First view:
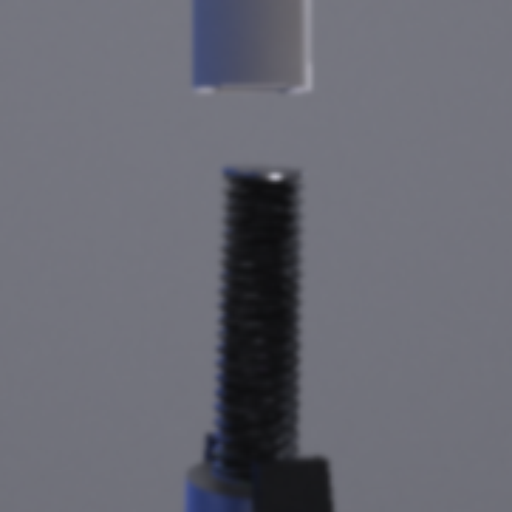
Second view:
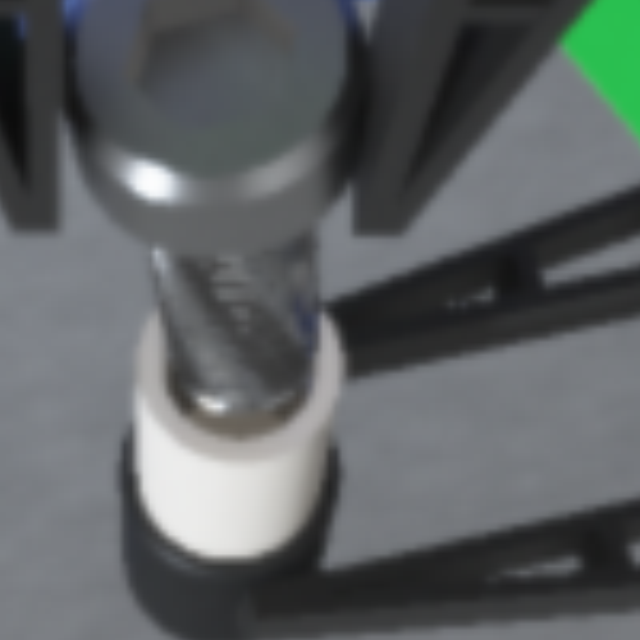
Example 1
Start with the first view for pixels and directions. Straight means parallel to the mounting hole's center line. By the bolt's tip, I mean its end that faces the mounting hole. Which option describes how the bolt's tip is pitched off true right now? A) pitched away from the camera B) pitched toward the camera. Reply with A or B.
B
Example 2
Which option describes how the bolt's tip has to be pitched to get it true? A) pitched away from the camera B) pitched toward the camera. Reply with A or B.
A
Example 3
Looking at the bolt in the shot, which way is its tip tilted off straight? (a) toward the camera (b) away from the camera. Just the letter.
a
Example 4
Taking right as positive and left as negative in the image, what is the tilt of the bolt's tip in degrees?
2°
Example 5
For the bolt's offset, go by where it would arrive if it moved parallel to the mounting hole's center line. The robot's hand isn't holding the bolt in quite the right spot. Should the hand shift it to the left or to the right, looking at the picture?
It should shift it to the left.
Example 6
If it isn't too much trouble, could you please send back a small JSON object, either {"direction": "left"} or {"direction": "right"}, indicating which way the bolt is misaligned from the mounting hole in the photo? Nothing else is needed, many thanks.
{"direction": "right"}
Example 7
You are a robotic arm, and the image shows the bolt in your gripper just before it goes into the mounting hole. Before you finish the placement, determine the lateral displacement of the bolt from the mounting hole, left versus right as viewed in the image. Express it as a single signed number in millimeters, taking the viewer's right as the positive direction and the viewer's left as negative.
+1.3 mm
